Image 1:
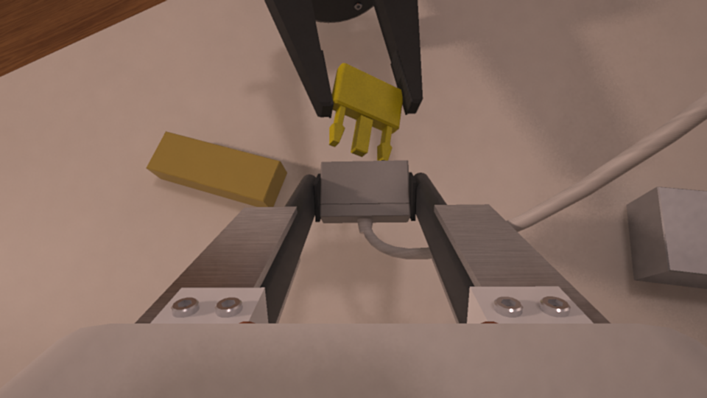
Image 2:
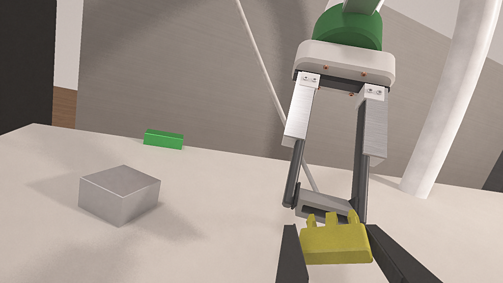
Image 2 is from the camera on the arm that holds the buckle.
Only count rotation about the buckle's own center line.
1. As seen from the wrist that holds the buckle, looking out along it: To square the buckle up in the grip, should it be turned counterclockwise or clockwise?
Clockwise
